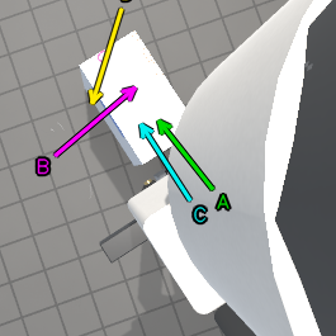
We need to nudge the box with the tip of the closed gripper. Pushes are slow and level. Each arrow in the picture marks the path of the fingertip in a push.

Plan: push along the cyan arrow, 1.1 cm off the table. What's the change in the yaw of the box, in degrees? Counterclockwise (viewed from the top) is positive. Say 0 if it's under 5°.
0
